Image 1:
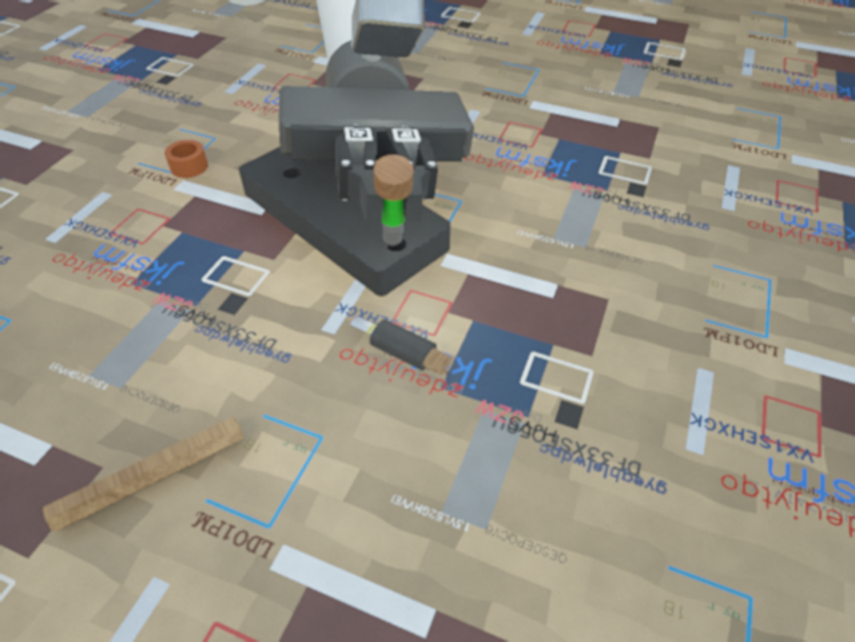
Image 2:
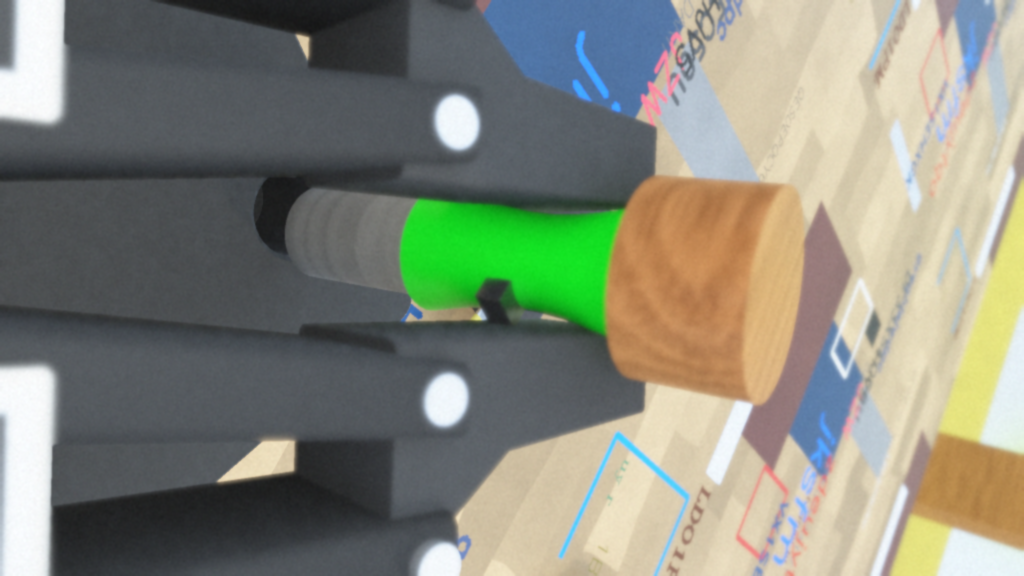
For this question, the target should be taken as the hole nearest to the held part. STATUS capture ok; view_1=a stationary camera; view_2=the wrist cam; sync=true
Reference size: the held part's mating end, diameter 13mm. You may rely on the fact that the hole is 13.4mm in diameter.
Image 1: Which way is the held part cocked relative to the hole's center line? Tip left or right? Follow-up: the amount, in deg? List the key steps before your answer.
Tip at (392, 237)
50 mm back along its center line: (393, 186)
If it were straight, that would be at (389, 175)
The difference has a component of 3.4 px right
At about 1.67 px/mm, that's 3.4 / 1.67 = 2.0 mm
Its back end leans asin(2.0 / 50) = 2° that way, so its tip points left
Final answer: left, 2°

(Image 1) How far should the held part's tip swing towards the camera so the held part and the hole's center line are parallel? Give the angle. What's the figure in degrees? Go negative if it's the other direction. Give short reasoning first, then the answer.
If it were straight, the held part would be seen about 49° from end-on
It's seen about 37° from end-on
Its back end leans 49 - 37 = 12° towards the camera, so its tip points away from the camera
Final answer: 12

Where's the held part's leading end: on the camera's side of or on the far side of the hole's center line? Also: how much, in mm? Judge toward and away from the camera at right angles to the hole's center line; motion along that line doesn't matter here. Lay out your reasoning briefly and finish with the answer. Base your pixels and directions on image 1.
Image 1: tip at (392, 237), hole at (396, 244)
Image 2: tip at (318, 231), hole at (297, 212)
Let g be the gap along the axis, d the offset away from image 1's camera, and s the offset to the right in image 1
s ≈ -2.2 mm
In image 1 it looks 4.4 mm out along the axis: 0.75 g + 0.67 d = 4.4
In image 2 it looks 3.2 mm out along the axis: 0.53 g - 0.85 d = 3.2
Solving: g = 5.9 mm, d = -0.1 mm
Final answer: camera's side, 0.1 mm
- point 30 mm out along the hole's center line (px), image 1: (394, 208)
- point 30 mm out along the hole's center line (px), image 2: (431, 236)
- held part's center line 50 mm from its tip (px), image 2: (645, 277)
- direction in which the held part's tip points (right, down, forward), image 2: [-0.85, -0.13, 0.51]
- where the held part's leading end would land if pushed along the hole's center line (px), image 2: (295, 226)
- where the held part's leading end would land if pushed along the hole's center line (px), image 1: (392, 244)
